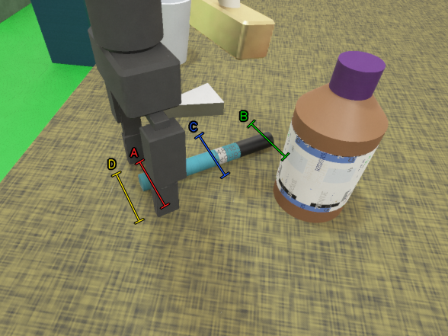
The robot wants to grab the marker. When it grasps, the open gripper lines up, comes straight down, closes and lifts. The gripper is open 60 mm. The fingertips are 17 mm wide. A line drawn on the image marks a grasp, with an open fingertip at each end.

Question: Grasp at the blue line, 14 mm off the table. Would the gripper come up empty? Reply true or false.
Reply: true
